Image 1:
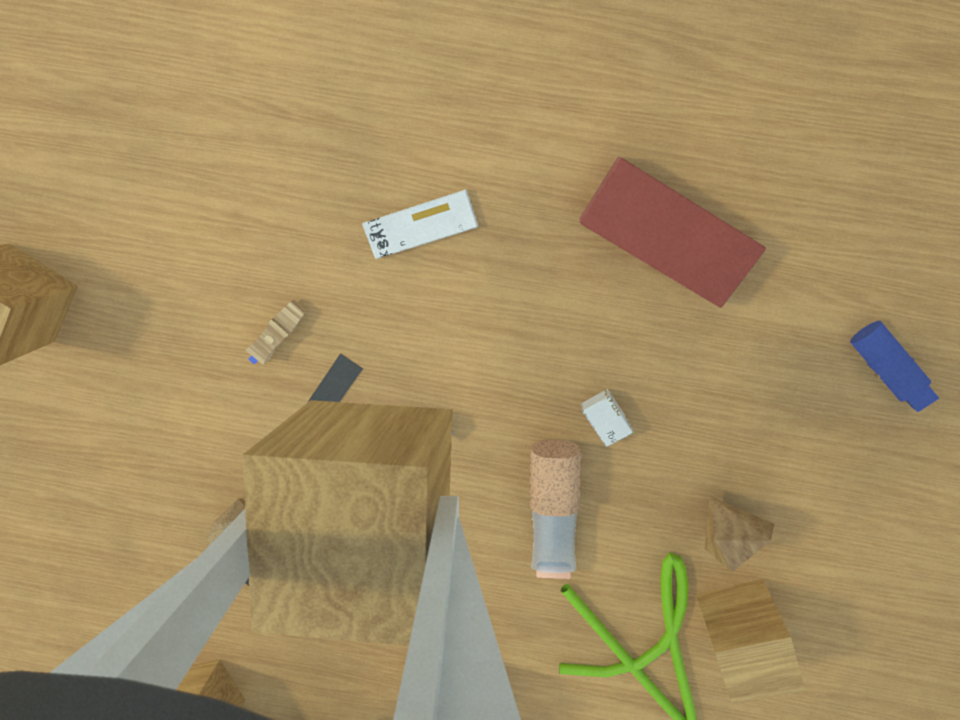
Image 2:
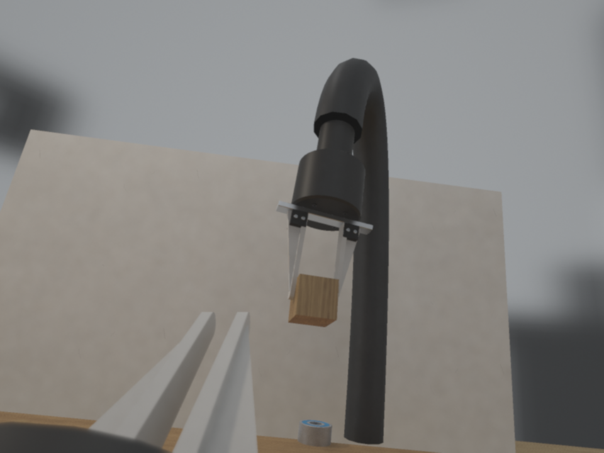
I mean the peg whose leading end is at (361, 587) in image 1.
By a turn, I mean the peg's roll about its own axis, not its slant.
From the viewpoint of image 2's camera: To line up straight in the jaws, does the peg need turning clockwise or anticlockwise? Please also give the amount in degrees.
clockwise, 4°
